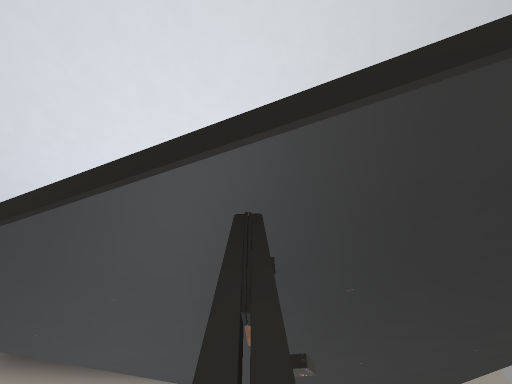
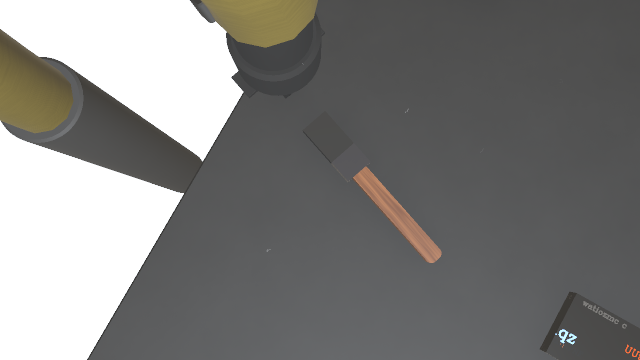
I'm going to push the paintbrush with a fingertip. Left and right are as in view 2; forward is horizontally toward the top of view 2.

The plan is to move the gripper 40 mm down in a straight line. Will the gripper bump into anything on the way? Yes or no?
Yes
